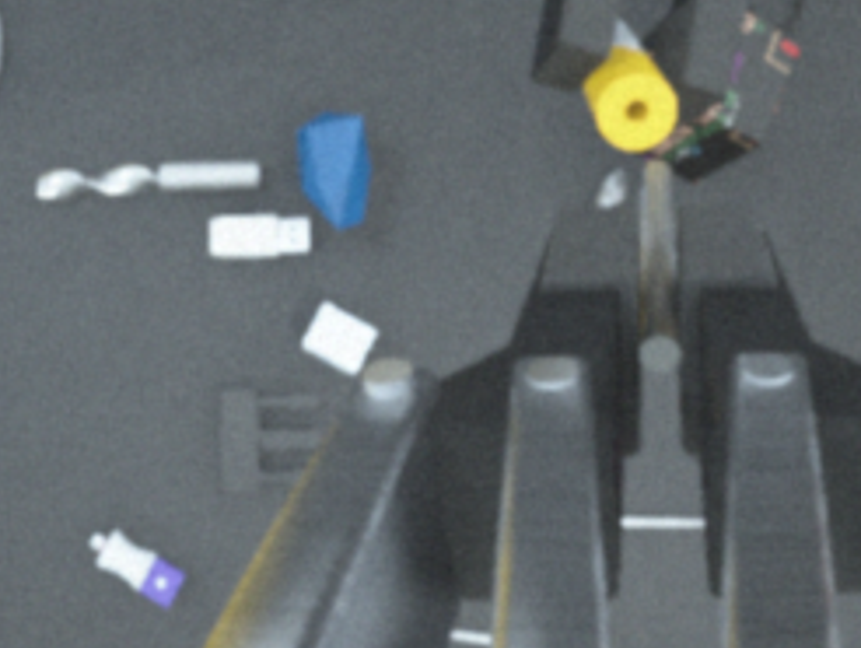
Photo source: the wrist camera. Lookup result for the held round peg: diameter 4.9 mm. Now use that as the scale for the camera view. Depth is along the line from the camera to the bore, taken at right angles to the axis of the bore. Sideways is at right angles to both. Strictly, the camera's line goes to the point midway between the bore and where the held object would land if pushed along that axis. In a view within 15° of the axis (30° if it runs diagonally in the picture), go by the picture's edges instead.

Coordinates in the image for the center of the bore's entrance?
[637, 112]

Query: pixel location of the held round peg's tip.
[656, 172]

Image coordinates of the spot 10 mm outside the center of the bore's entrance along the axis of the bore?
[646, 129]

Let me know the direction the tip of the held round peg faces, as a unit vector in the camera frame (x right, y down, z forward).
[-0.01, -0.46, 0.89]

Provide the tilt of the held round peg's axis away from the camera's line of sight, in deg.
19

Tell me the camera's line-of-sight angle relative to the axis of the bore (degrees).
22

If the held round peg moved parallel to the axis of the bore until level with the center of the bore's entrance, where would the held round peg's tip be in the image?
[638, 137]

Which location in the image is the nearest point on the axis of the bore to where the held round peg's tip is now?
[655, 144]

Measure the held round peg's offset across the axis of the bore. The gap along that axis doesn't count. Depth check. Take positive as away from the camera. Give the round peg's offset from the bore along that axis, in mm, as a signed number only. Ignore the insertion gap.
+5.1

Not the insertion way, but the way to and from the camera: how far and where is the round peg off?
5.1 mm too far from the camera

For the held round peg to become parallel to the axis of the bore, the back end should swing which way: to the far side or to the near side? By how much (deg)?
8° to the far side

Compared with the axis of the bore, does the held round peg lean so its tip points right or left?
Right

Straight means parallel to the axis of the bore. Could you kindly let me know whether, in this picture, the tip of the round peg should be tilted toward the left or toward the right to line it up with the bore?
The tip should be tilted toward the left.
